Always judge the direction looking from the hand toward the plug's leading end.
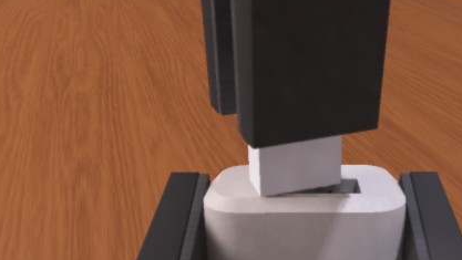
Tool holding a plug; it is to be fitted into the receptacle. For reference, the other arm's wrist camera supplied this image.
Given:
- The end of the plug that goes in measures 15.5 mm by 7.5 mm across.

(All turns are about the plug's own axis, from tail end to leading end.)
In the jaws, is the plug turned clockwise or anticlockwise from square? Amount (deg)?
4.7 degrees clockwise
